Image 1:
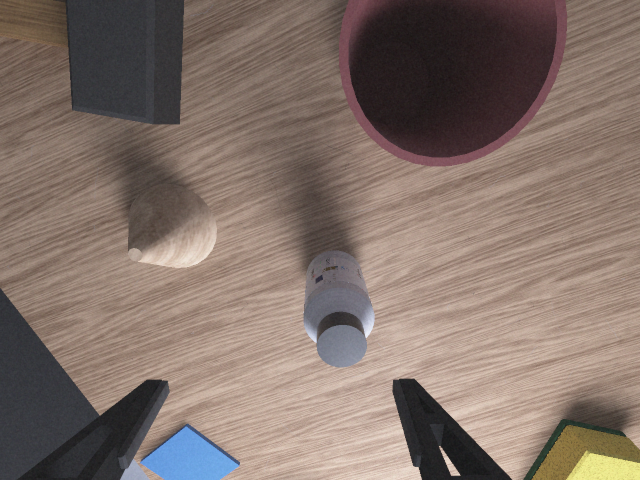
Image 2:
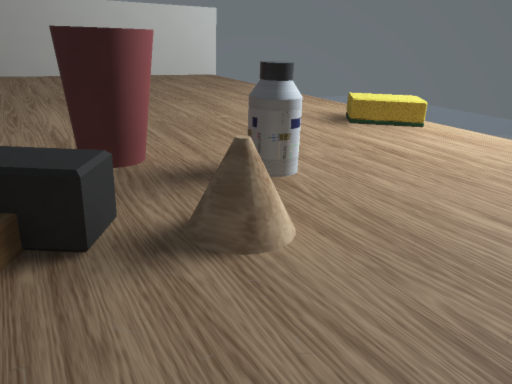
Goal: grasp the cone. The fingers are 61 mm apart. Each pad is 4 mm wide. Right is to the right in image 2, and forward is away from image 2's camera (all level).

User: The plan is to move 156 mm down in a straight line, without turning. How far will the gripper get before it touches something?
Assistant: About 139 mm
